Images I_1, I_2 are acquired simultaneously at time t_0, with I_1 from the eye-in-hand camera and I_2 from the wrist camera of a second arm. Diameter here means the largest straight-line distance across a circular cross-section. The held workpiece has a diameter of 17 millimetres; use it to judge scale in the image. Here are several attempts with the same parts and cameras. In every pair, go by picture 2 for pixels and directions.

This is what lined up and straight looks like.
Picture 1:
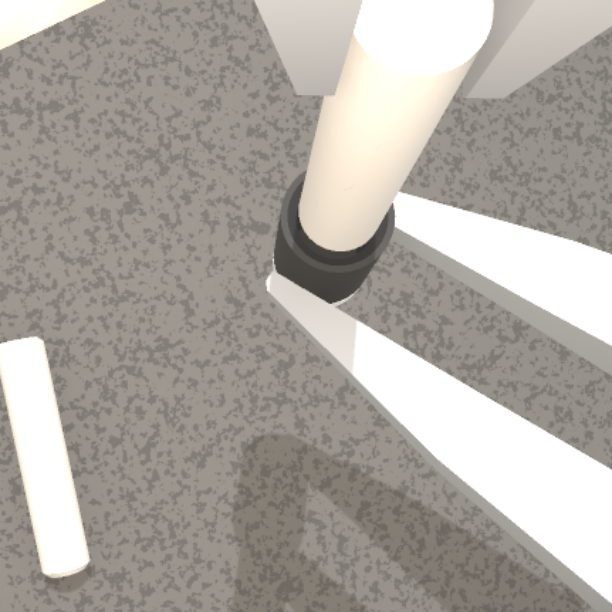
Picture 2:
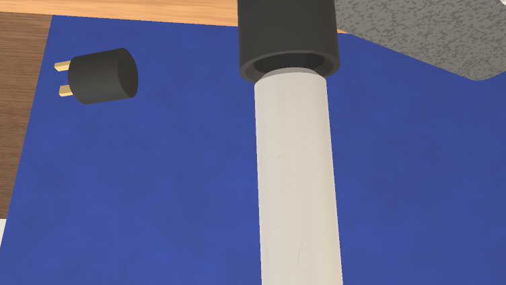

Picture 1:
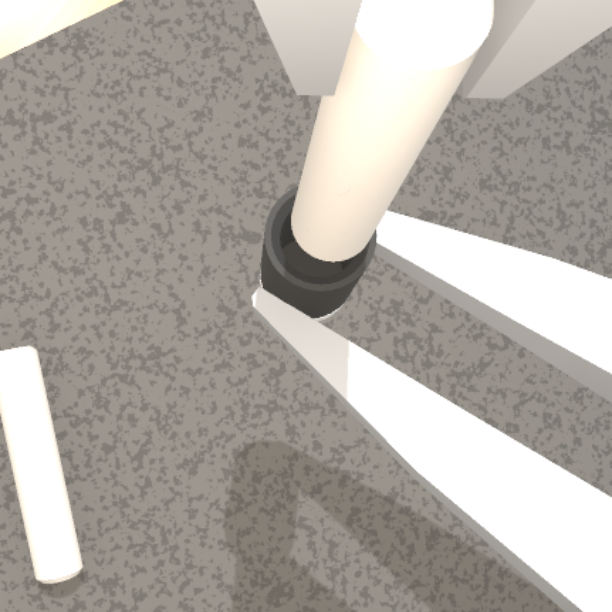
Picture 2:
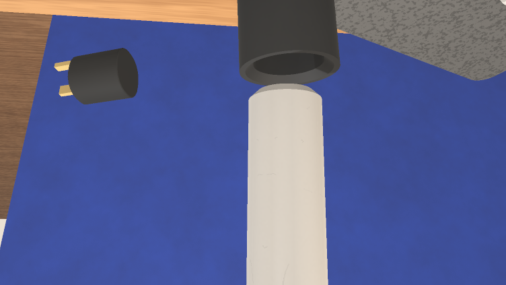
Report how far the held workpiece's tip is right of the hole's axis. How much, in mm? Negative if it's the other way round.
-1
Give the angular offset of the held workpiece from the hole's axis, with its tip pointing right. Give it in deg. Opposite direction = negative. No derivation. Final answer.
+2
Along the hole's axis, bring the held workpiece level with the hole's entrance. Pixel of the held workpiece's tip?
(283, 68)
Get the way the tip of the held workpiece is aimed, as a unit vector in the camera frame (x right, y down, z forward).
[0.04, -0.97, 0.25]
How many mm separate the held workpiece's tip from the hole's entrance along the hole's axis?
6 mm

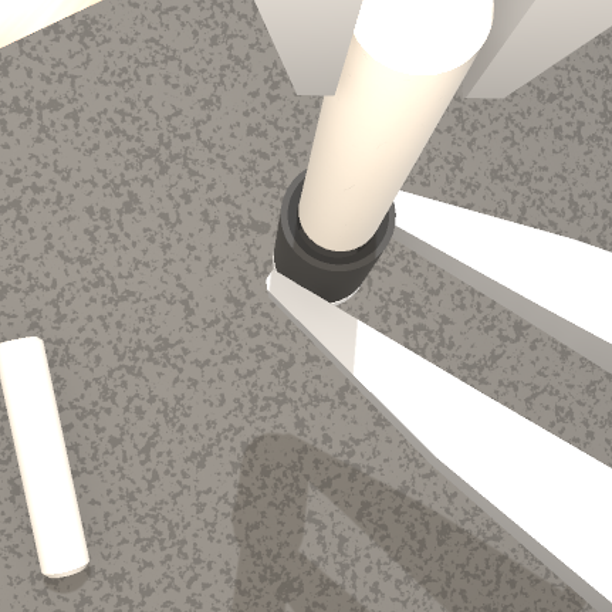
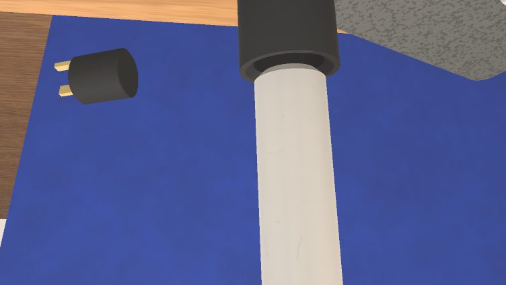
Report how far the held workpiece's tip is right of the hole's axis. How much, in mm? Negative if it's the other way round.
0
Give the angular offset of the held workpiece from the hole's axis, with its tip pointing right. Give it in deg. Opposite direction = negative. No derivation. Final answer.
0
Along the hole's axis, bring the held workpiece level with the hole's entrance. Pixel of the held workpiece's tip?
(288, 70)
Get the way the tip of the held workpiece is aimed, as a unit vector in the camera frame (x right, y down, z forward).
[-0.01, -0.97, 0.25]
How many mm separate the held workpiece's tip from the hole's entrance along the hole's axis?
1 mm

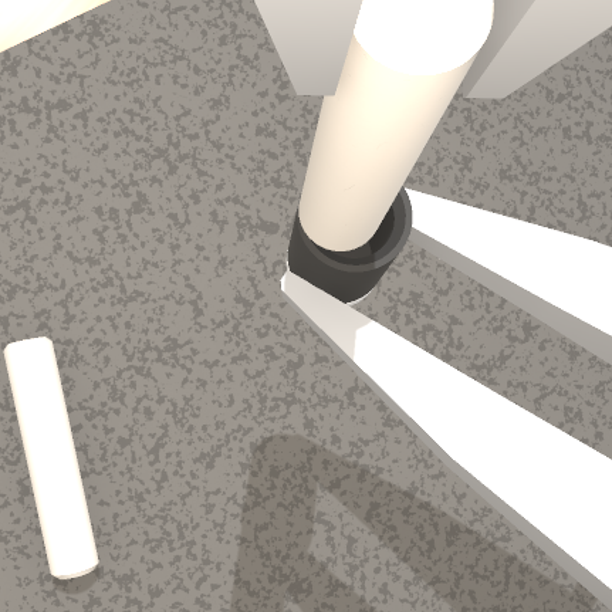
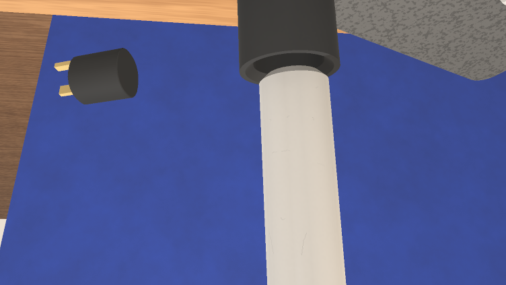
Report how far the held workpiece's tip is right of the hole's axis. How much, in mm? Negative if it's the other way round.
+1
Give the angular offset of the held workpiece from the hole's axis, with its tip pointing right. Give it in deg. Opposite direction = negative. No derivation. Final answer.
0
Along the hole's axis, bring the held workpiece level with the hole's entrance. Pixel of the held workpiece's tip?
(292, 74)
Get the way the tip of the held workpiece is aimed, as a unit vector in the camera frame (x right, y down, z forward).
[-0.01, -0.97, 0.25]
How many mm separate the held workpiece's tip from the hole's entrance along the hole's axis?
0 mm
